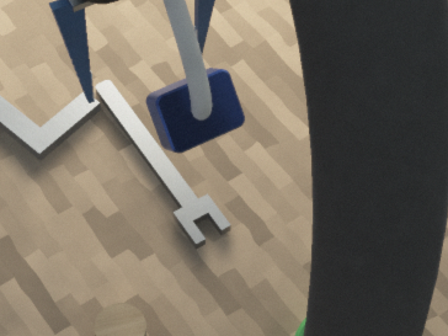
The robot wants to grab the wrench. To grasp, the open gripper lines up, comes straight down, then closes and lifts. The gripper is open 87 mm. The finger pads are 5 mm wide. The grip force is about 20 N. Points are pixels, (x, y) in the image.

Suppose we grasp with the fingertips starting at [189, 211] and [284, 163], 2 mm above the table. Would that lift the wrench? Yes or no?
No
